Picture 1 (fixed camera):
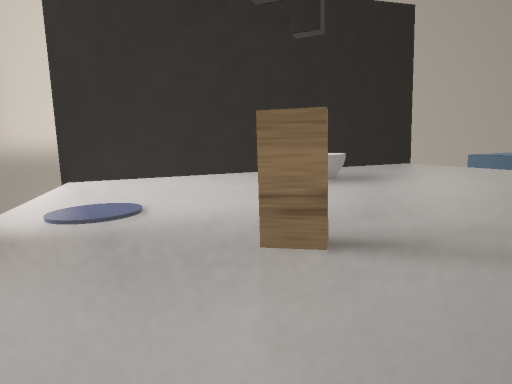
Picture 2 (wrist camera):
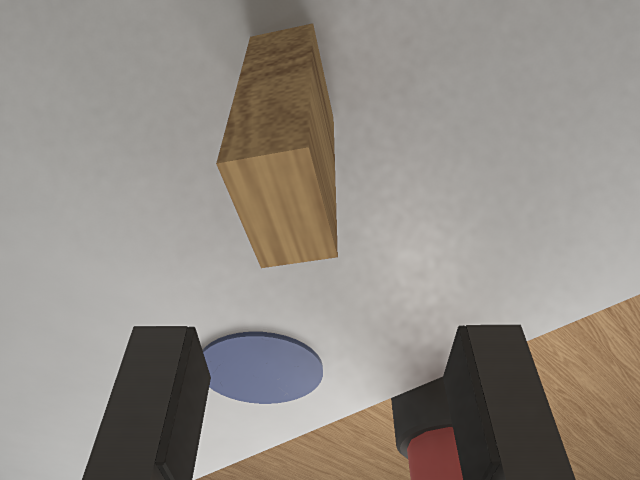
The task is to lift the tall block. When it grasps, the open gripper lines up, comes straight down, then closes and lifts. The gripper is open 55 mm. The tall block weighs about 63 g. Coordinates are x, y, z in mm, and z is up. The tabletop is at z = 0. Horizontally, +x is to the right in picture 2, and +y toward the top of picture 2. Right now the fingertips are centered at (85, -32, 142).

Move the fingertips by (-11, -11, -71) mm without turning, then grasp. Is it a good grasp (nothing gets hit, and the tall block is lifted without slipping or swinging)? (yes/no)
yes

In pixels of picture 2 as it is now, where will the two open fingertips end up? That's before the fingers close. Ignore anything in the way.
(213, 192) and (374, 191)

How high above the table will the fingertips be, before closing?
71 mm

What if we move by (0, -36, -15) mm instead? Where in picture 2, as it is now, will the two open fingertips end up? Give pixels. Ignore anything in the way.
(232, 376) and (418, 375)

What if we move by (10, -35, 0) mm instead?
(261, 425) and (463, 424)

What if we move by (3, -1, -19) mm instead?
(229, 292) and (447, 291)

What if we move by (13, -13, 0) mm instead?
(266, 382) and (494, 381)

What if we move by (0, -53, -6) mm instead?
(235, 431) and (414, 431)

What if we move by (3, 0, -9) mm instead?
(225, 319) and (457, 318)

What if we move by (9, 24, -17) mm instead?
(243, 221) and (498, 219)
